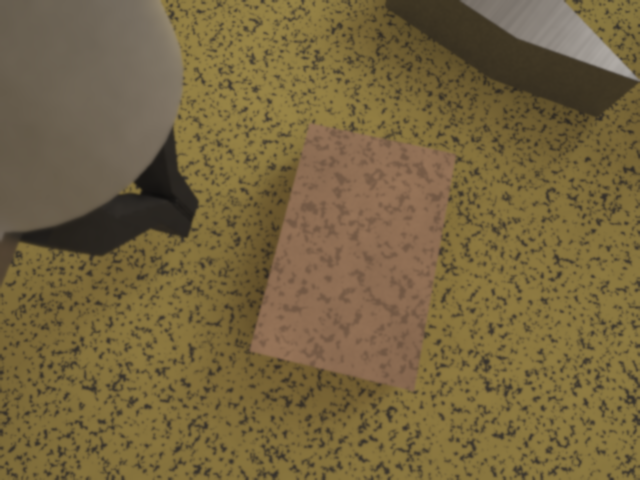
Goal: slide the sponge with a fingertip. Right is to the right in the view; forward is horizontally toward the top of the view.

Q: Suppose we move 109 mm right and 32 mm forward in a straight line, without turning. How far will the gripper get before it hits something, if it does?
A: About 46 mm
